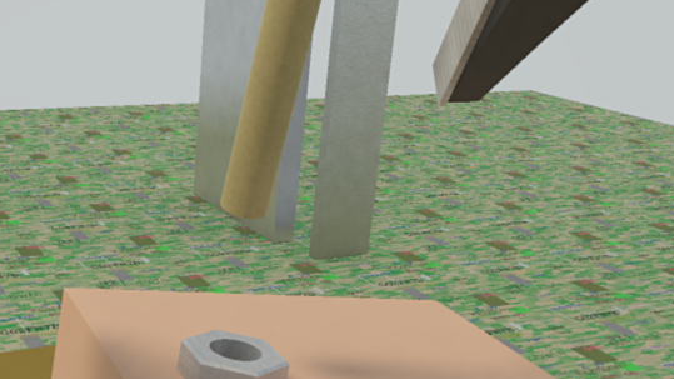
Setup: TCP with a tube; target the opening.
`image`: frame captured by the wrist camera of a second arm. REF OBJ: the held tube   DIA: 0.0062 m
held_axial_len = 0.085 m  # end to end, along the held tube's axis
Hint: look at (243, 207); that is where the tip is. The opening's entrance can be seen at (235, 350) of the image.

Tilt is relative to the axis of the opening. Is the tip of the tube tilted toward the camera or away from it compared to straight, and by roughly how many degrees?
Away from the camera, 12°

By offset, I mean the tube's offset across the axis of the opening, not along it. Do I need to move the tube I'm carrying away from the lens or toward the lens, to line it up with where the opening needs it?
I need to move it toward the lens.

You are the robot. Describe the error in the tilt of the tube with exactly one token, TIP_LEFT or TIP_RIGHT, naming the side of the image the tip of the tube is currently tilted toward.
TIP_LEFT

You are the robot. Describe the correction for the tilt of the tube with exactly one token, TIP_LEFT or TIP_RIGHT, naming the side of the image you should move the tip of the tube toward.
TIP_RIGHT
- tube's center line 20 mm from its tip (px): (279, 61)
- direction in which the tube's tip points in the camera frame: [-0.17, 0.86, 0.48]
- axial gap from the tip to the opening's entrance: 19 mm
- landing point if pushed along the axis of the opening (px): (218, 340)
